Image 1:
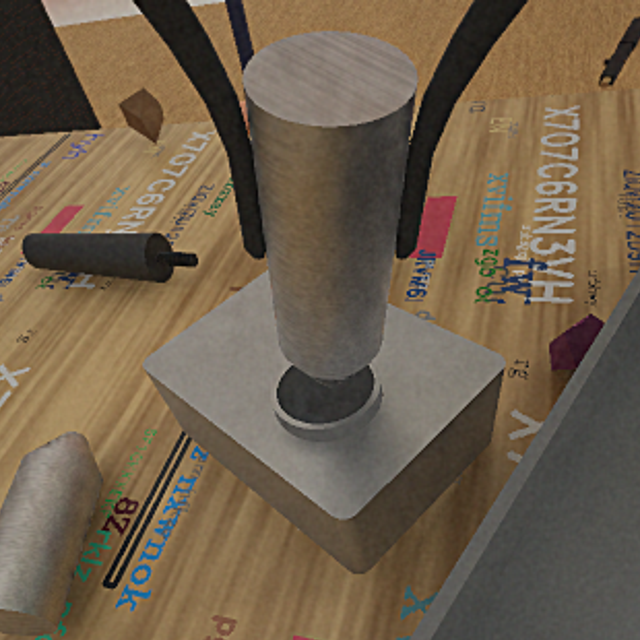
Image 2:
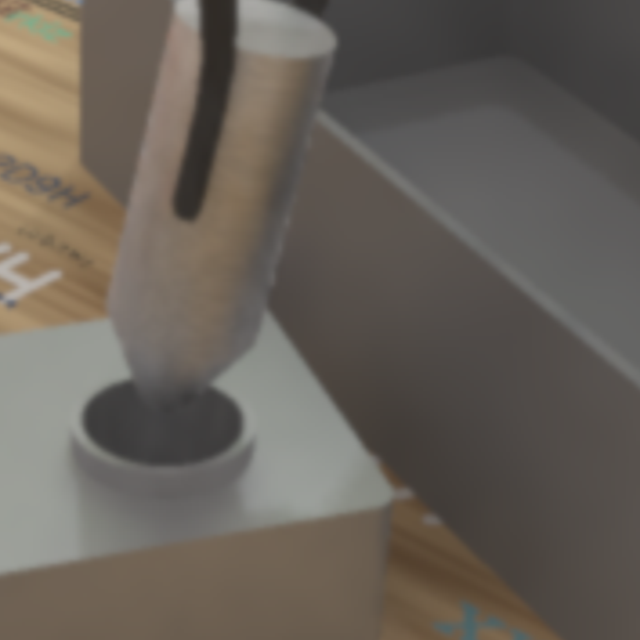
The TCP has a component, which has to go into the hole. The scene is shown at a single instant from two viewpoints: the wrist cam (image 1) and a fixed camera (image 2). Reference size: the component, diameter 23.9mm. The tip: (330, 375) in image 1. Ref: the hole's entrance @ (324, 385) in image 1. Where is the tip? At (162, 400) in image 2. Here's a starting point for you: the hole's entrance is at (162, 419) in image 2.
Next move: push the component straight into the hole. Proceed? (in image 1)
Not yet. Swing the component's rear end 7.8° left and 8.9° to the far side, pivoting on its tip. Move the component 0.0019 m left and 0.0008 m to the near side. Then slide it straight in.
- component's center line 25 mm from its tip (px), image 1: (330, 297)
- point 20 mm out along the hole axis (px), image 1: (309, 321)
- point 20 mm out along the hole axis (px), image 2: (166, 310)
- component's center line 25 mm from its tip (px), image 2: (197, 258)
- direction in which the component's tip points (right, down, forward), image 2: [-0.20, 0.86, 0.46]
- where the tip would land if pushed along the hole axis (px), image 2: (161, 412)
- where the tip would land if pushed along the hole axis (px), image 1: (331, 381)
